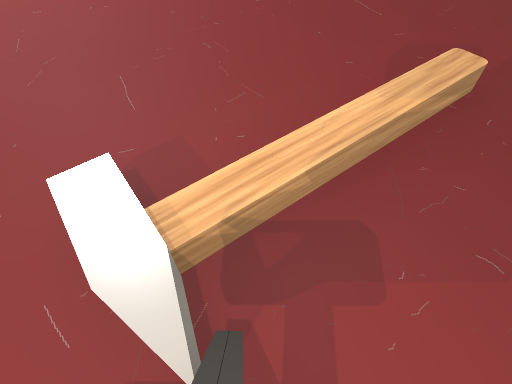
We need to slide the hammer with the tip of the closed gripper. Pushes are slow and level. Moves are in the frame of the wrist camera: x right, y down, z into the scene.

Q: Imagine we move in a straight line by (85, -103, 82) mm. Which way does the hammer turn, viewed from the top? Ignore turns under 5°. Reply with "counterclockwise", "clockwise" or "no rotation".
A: counterclockwise

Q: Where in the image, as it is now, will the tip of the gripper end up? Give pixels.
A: (389, 92)

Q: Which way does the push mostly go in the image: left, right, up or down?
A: up

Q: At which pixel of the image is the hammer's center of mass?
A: (161, 230)

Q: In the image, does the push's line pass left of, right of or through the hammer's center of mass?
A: Right of it
